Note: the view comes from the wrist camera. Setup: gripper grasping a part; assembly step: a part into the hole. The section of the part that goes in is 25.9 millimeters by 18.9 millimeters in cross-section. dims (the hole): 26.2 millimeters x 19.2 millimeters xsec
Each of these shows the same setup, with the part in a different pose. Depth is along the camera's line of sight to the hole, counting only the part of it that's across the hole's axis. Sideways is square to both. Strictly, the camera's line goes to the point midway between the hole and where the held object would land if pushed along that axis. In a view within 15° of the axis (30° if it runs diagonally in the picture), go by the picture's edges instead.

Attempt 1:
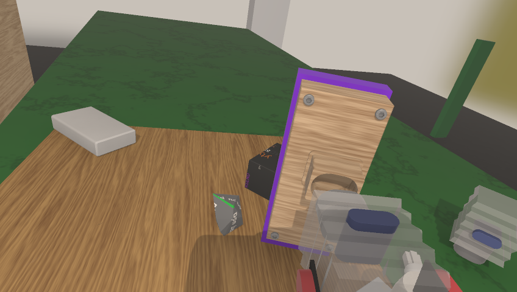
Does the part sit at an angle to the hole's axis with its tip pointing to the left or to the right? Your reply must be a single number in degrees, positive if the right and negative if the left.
-7
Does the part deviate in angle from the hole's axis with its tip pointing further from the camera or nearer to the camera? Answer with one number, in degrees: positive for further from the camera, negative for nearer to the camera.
-3
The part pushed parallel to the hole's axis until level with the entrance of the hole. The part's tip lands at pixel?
(337, 190)

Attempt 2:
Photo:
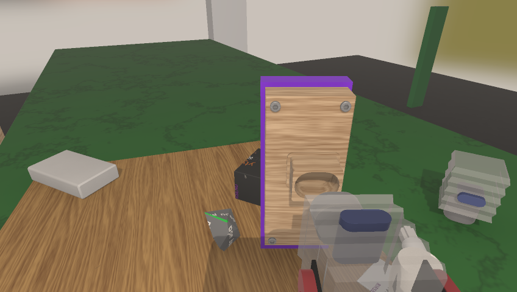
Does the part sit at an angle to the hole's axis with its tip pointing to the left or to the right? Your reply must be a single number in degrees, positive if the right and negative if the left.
-3
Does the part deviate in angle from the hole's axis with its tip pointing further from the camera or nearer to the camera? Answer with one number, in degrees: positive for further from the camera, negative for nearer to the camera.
-1
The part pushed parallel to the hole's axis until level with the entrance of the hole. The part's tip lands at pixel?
(327, 185)

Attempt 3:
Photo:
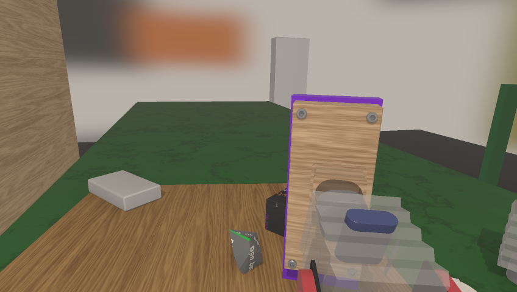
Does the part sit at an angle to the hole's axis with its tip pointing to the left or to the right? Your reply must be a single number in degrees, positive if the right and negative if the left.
-9
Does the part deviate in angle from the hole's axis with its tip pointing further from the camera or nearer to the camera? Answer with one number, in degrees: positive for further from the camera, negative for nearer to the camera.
-16
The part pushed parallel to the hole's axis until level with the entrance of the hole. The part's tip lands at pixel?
(338, 196)

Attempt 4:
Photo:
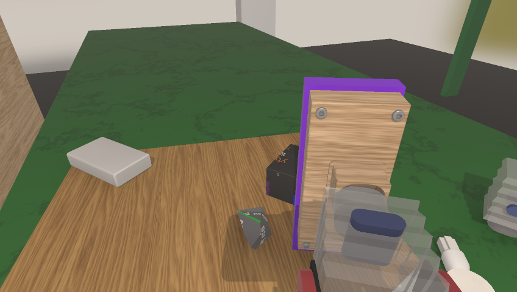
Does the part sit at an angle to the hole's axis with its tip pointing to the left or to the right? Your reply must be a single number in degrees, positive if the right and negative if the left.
+7
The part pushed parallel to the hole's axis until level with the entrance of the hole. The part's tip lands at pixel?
(356, 190)
